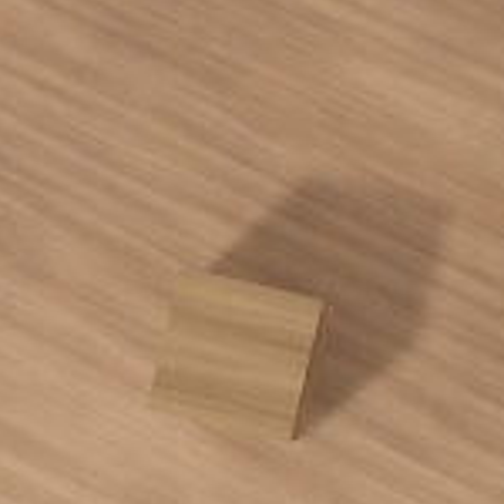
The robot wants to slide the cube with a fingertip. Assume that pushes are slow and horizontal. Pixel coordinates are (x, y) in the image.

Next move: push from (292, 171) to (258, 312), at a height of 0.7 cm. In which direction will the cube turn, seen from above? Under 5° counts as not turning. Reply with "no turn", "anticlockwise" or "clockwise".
no turn
